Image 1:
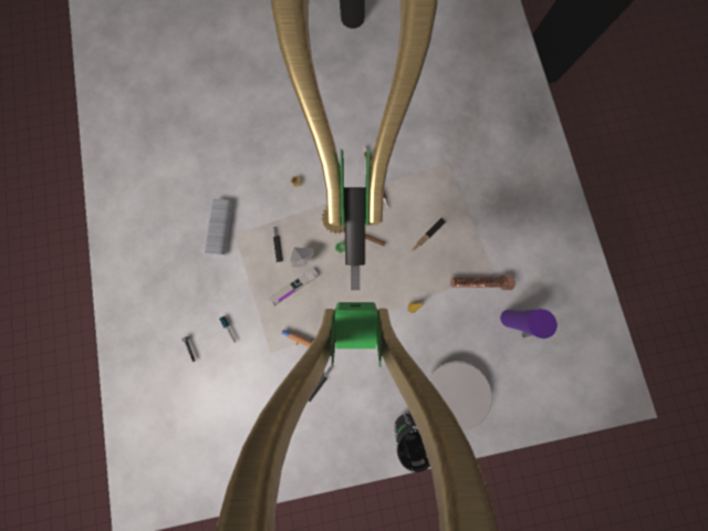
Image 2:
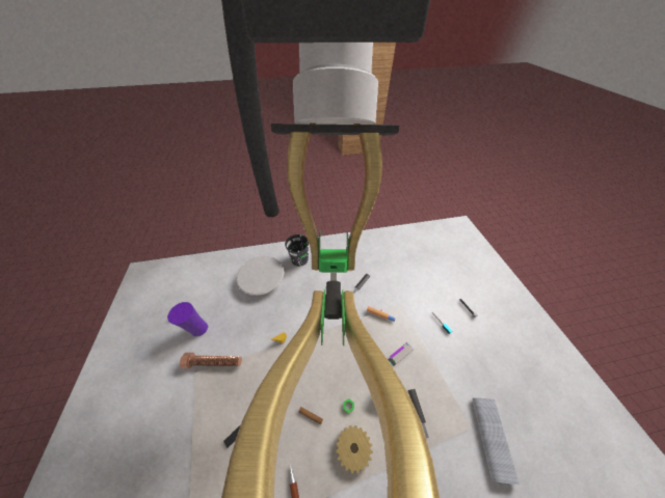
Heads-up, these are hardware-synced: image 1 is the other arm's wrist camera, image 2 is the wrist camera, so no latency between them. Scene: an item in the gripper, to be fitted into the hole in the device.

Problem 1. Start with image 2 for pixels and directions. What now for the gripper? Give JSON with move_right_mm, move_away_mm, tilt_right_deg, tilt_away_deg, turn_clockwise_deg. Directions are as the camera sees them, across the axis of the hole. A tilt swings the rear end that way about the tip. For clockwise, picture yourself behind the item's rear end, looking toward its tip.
{"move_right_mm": 0.0, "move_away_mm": 0.0, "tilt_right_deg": 0, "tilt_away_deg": 0, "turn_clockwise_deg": 0}

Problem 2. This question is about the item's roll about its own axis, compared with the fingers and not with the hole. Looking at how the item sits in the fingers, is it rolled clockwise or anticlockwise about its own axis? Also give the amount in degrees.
Can't tell exactly from this view: probably between 15 degrees clockwise and 31 degrees anticlockwise. I'd look again from closer, or from another side.

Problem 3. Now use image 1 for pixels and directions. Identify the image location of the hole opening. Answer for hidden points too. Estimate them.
(355, 305)

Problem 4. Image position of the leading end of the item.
(355, 289)

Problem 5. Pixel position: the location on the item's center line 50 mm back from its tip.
(355, 207)

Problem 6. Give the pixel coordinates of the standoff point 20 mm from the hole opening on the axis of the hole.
(355, 276)

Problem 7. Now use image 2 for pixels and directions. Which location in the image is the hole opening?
(333, 267)

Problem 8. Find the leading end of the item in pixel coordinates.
(333, 273)

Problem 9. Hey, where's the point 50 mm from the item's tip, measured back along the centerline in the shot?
(333, 307)

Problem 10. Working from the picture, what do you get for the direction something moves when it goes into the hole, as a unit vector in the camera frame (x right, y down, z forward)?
[0.01, -0.38, 0.92]

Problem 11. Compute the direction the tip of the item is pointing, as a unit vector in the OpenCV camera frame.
[0.01, -0.38, 0.92]

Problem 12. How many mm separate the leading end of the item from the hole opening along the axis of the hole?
11.3 mm

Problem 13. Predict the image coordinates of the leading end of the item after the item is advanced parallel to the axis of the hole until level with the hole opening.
(333, 267)

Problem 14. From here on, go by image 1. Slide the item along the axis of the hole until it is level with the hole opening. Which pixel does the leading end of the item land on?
(355, 305)
